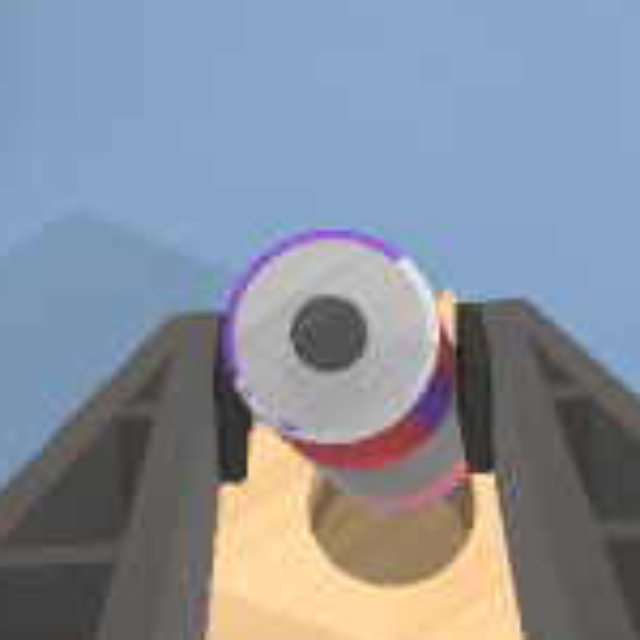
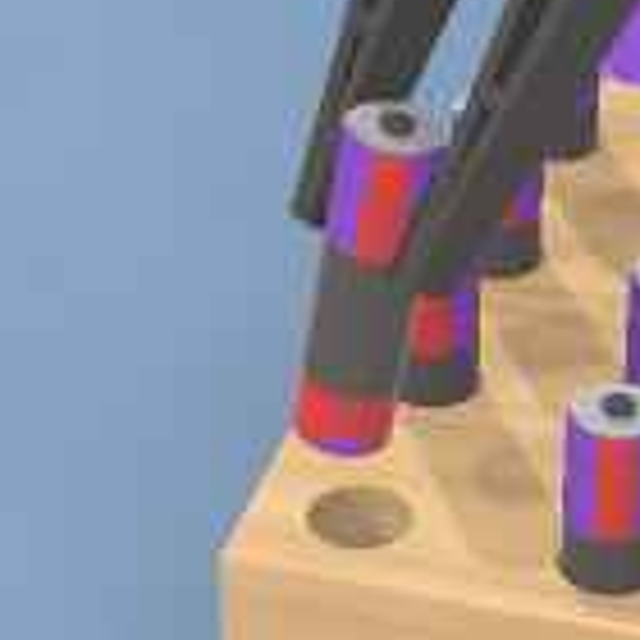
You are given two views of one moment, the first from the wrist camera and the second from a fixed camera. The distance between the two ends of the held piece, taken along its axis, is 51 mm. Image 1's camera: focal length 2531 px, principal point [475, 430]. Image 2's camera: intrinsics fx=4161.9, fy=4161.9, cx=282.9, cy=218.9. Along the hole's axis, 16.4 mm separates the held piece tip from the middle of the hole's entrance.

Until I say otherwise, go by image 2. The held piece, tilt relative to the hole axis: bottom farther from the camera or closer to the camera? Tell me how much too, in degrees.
0.4° farther
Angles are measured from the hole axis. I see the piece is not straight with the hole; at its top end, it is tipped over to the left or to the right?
It is tipped to the right.
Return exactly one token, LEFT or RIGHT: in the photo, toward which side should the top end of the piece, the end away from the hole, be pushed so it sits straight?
LEFT
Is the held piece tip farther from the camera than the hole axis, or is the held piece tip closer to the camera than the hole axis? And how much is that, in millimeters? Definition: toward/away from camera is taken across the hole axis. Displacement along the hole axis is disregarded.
1.6 mm closer
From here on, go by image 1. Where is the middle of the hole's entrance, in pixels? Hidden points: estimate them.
[391, 503]
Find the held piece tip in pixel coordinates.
[396, 427]
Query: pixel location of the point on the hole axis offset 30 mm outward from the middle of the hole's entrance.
[393, 427]
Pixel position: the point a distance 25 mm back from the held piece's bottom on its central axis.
[368, 387]
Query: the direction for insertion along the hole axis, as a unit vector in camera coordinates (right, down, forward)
[-0.04, 0.23, 0.97]
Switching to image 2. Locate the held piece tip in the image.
[341, 429]
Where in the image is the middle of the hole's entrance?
[360, 517]
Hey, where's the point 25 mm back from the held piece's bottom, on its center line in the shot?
[368, 281]
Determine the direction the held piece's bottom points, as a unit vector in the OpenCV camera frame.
[-0.14, 0.84, 0.53]
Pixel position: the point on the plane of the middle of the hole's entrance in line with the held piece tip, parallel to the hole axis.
[340, 523]
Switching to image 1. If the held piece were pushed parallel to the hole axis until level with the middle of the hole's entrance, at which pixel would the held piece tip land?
[395, 469]
